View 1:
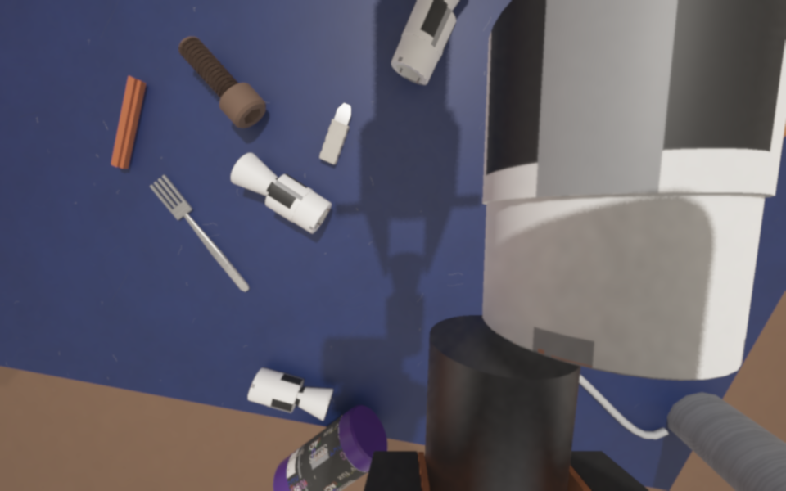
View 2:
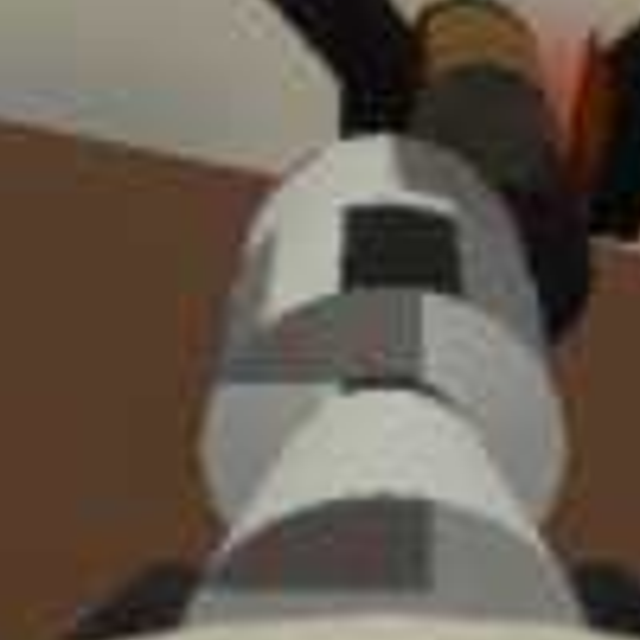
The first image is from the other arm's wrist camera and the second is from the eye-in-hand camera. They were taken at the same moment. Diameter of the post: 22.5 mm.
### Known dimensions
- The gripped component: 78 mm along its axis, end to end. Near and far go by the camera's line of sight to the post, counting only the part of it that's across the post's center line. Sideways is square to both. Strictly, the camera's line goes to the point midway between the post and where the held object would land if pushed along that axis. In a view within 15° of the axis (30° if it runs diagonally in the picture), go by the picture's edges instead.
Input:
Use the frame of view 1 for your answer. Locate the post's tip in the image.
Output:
[499, 339]

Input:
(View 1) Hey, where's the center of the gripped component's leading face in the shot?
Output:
[586, 326]

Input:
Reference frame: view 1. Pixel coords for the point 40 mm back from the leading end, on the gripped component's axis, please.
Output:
[606, 61]

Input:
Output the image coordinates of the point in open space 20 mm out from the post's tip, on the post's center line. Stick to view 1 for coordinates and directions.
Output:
[508, 215]

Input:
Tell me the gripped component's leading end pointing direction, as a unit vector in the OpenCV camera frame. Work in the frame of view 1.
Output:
[0.00, 0.99, 0.11]

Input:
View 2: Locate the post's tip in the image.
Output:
[499, 275]

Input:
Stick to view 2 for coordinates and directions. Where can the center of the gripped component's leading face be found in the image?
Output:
[384, 265]

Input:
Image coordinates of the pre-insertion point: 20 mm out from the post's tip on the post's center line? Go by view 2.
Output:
[509, 342]

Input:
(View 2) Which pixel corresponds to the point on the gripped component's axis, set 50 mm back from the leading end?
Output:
[384, 480]

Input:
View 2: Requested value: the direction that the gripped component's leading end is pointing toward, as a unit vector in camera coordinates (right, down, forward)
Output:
[0.00, -0.34, 0.94]

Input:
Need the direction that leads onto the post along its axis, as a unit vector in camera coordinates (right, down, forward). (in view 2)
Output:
[0.01, -0.31, 0.95]

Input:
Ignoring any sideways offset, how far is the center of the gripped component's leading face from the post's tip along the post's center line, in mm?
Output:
2.6 mm

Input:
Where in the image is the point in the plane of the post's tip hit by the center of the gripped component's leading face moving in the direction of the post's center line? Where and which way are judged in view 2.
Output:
[384, 257]

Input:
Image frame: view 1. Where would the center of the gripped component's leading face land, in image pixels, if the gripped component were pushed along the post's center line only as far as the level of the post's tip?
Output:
[584, 341]

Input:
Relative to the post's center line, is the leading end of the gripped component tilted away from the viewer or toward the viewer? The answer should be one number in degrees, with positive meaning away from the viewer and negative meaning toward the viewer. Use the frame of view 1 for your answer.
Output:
-1

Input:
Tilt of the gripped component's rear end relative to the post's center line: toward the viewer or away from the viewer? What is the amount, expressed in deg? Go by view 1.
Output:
away, 1 degree

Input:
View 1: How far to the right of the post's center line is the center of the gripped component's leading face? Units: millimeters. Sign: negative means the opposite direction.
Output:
12.1

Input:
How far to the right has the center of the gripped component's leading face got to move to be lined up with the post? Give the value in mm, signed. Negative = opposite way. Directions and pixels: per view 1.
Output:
-12.1

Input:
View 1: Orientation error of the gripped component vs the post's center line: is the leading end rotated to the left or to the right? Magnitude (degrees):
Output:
right, 1 degree

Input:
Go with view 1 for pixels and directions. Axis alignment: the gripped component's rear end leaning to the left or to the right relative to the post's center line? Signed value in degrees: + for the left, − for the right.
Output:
1

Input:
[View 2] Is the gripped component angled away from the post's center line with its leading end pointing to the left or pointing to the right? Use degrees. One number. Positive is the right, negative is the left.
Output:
-1

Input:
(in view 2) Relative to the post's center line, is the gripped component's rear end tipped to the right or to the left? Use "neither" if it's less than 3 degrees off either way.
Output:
neither
